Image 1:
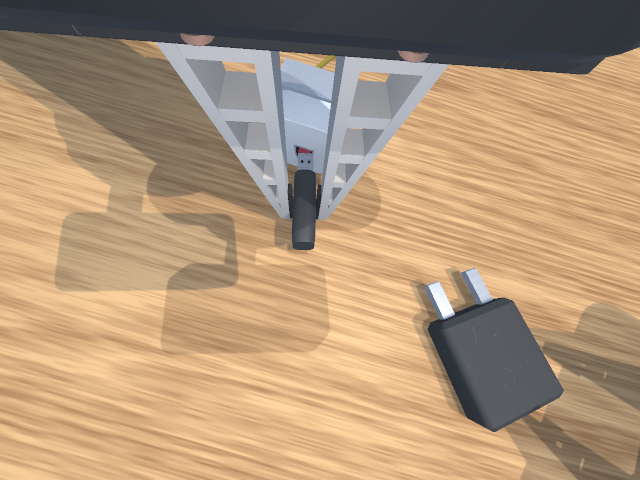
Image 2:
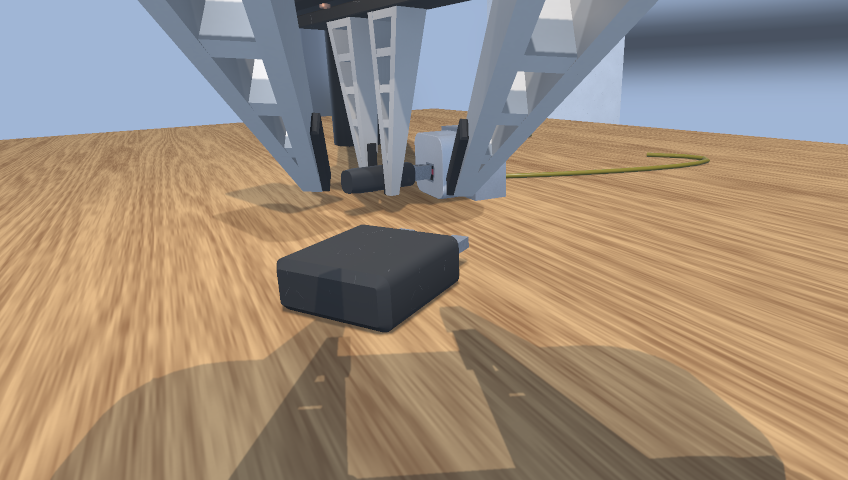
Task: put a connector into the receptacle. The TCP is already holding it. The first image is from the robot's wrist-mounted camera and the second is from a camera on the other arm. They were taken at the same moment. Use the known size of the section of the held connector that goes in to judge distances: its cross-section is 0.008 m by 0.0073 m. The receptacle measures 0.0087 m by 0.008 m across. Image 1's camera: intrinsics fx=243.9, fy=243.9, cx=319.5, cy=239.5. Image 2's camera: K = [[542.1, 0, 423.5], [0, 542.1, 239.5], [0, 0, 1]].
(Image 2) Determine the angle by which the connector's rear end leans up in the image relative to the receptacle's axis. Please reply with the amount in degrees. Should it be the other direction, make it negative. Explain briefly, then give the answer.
Tip at (426, 171)
50 mm back along its center line: (346, 182)
If it were straight, that would be at (334, 182)
The difference has a component of 1.4 px down in the image
At about 2.08 px/mm, that's 1.4 / 2.08 = 0.7 mm
Its rear end leans asin(0.7 / 50) = 1° that way, so its tip points up in the image
Answer: -1
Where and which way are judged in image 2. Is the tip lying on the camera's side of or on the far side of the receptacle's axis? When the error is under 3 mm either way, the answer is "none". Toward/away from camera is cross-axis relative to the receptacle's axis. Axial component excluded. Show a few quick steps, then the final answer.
Image 2: tip at (426, 171), receptacle at (430, 172)
Image 1: tip at (305, 157), receptacle at (303, 153)
Let g be the gap along the axis, d the offset away from image 2's camera, and s the offset downward in image 2
s ≈ -0.7 mm
In image 2 it looks 1.8 mm out along the axis: 0.92 g + 0.39 d = 1.8
In image 1 it looks 1.7 mm across the axis (right is positive): -0.92 d + 0.4 s = 1.7
Solving: g = 2.9 mm, d = -2.2 mm
Answer: none
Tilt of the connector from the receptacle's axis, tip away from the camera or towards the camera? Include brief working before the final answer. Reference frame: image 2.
If it were straight, the connector would be seen about 67° from end-on
It's seen about 50° from end-on
Its rear end leans 67 - 50 = 17° towards the camera, so its tip points away from the camera
Answer: away
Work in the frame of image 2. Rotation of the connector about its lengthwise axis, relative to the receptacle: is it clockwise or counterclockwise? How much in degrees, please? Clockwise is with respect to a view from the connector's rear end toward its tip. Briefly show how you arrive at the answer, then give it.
Across its tip, its midline runs from (426, 164) to (427, 178)
Matched to the receptacle, that would run from (426, 164) to (426, 178)
So it's rolled about 2° counterclockwise
Answer: counterclockwise, 2°
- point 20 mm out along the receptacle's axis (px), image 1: (291, 184)
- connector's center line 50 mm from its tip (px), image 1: (303, 246)
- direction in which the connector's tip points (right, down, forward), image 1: [0.00, -0.93, 0.37]
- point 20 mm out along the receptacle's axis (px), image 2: (395, 176)
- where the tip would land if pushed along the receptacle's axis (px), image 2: (431, 170)
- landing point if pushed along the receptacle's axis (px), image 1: (307, 153)
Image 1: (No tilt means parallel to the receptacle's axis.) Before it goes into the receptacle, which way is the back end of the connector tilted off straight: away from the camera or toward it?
The back end is tilted 6° toward the camera.
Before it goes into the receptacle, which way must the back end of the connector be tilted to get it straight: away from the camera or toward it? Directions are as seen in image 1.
The back end must be tilted 6° away from the camera.
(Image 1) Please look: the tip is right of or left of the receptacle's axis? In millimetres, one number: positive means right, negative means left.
1.7
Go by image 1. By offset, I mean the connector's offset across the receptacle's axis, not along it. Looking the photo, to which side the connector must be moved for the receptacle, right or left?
Left
